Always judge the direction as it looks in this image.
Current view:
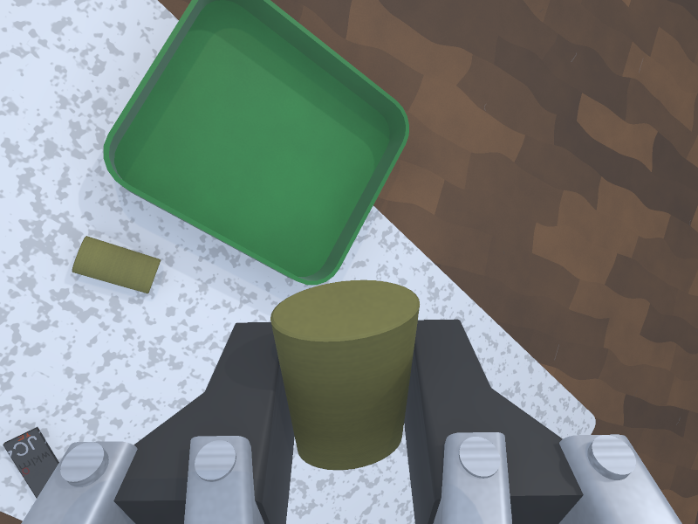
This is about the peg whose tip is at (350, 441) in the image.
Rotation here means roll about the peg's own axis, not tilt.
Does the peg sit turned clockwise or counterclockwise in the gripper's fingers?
Counterclockwise
